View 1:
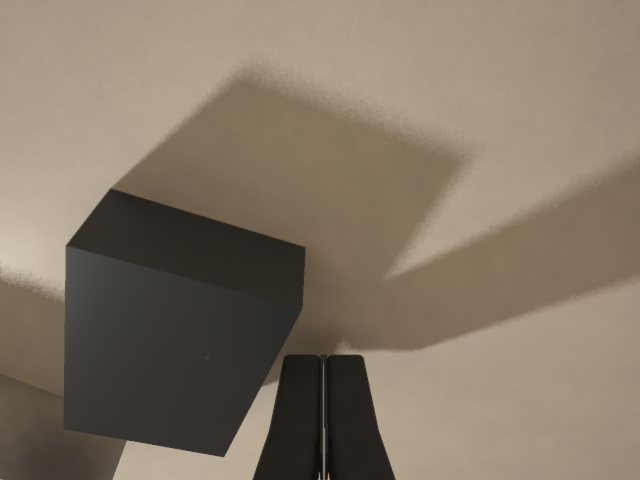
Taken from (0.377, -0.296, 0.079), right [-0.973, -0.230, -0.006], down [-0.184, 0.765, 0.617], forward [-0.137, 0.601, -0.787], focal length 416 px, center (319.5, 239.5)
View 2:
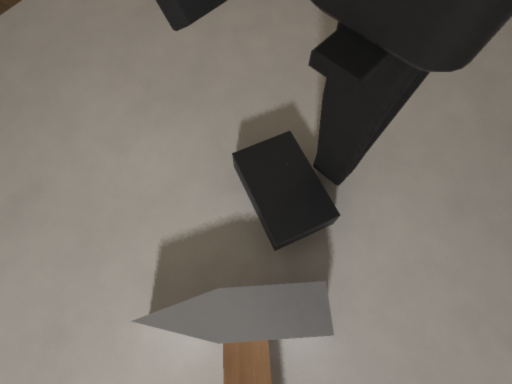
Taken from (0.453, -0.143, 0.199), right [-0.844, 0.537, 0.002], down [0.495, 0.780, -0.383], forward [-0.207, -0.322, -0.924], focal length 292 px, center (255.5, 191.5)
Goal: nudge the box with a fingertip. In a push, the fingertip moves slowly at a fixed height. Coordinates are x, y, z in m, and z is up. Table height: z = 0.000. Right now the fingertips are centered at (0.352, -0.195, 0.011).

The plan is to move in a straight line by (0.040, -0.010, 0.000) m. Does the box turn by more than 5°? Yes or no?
Yes

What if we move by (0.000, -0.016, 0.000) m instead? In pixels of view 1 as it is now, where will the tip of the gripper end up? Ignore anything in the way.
(338, 345)

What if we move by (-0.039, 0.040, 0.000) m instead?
(404, 459)
